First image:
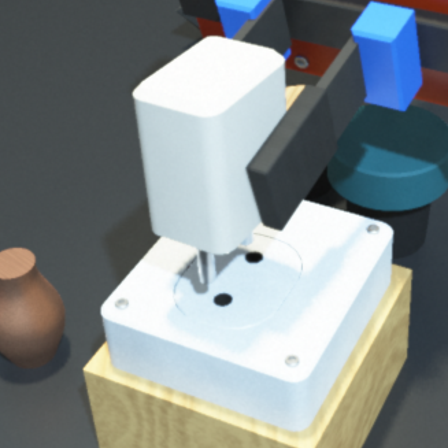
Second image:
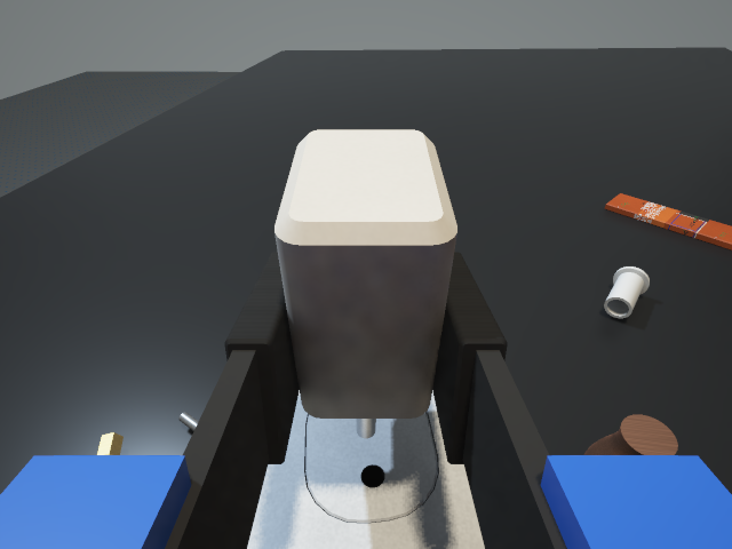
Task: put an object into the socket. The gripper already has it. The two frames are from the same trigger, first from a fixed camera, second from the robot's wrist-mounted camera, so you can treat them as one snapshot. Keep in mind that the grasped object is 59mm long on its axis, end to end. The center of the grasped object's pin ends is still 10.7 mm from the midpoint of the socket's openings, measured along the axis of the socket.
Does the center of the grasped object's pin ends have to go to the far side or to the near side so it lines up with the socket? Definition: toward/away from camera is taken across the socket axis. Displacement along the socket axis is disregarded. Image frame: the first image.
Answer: Far side

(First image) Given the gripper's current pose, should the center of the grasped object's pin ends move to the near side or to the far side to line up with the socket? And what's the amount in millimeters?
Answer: Far side, 4.2 mm

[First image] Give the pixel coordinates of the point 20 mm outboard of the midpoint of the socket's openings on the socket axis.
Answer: [234, 224]

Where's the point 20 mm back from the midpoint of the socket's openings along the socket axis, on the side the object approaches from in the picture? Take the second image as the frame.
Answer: [364, 386]

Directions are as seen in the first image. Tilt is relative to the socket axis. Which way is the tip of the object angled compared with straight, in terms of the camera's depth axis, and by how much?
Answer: Toward the camera, 4°

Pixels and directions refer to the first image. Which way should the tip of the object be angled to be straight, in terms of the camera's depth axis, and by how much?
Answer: Away from the camera, 4°

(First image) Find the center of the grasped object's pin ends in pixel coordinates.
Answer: [227, 260]

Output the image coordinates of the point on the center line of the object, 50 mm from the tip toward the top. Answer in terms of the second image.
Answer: [365, 219]

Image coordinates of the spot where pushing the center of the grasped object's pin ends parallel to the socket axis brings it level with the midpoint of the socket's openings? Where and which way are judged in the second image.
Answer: [368, 421]

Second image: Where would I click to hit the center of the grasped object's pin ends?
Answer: [365, 395]

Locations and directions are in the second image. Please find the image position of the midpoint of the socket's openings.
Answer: [369, 439]

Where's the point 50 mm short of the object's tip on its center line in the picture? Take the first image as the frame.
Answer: [212, 101]

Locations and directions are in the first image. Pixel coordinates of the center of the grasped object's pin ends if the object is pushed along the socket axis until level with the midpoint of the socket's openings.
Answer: [230, 289]

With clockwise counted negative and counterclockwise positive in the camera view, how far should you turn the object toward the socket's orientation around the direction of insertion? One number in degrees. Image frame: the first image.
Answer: +5°

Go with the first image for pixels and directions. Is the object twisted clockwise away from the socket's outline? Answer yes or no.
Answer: Yes

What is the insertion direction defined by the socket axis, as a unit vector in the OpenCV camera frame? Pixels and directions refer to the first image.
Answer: [0.01, 0.81, 0.59]

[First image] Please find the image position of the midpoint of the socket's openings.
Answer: [238, 278]

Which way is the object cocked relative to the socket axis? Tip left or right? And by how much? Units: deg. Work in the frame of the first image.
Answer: Right, 1°

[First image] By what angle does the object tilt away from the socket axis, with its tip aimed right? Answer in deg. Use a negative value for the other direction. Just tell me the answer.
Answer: 1

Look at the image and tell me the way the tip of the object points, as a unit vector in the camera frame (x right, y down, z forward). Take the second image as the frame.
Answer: [0.00, 0.77, 0.64]

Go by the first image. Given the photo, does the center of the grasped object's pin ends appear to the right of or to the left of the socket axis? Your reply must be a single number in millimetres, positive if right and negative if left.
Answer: -2.7

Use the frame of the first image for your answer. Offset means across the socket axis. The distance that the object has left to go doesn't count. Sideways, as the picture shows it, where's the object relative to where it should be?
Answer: Too far left

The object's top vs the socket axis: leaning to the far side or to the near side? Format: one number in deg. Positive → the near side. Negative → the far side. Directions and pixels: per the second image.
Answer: 3

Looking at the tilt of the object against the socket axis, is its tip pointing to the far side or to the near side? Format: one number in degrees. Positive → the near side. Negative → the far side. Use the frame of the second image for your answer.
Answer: -3
